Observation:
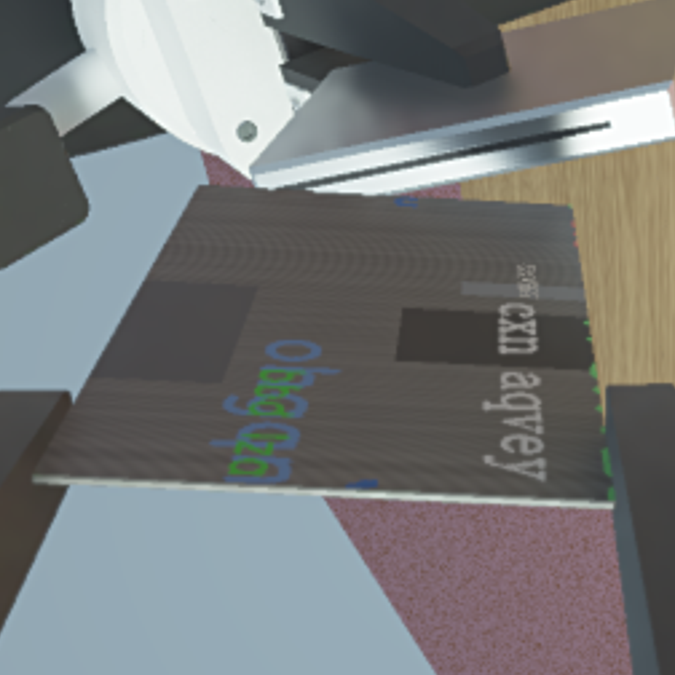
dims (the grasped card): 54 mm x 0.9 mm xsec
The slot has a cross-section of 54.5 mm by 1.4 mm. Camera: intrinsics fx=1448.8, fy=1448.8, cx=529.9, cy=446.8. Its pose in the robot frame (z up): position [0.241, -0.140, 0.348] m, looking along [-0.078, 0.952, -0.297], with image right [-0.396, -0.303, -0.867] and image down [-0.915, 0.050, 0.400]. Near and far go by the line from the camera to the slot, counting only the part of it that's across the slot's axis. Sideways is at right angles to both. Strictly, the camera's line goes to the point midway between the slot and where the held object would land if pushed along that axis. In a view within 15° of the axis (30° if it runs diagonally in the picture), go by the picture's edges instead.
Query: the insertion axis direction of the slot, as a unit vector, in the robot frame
[0.36, 0.72, -0.60]

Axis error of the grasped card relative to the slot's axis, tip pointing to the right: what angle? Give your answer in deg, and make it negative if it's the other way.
-7

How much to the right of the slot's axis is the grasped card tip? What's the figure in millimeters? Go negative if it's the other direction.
-3.5

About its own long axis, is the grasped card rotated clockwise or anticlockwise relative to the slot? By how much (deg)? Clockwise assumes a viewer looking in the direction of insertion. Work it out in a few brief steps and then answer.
Across its tip, its midline runs from (208, 187) to (562, 207)
Matched to the slot, that would run from (219, 241) to (557, 152)
So it's rolled about 18° clockwise
=> clockwise, 18°

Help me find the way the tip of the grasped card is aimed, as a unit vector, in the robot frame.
[0.37, 0.82, -0.43]

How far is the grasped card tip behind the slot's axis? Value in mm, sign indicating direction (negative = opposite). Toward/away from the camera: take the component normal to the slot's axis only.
3.7

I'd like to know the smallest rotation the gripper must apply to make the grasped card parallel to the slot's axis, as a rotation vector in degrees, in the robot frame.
[-11, 4, -2]

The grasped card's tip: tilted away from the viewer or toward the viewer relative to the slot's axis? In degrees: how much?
away, 9°

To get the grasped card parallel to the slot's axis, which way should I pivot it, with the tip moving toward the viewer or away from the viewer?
toward

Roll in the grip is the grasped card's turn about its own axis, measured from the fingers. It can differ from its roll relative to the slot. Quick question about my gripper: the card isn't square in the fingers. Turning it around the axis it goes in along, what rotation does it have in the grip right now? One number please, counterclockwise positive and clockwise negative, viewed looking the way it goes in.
-4°

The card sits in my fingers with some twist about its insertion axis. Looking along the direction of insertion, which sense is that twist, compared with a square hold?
Clockwise

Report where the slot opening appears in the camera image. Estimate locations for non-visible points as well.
(437, 158)

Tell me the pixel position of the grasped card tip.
(386, 197)

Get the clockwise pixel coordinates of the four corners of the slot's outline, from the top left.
(279, 186), (604, 120), (606, 129), (282, 194)

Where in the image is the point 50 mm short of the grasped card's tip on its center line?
(358, 336)

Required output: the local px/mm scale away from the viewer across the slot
6.0

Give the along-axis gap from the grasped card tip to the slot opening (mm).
12.7 mm

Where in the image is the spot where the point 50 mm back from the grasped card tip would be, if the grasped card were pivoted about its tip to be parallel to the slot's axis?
(282, 364)

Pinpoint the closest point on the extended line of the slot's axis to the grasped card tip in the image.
(419, 191)

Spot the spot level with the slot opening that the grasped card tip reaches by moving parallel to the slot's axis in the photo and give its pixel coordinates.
(406, 165)

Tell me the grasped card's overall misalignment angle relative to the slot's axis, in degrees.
11°
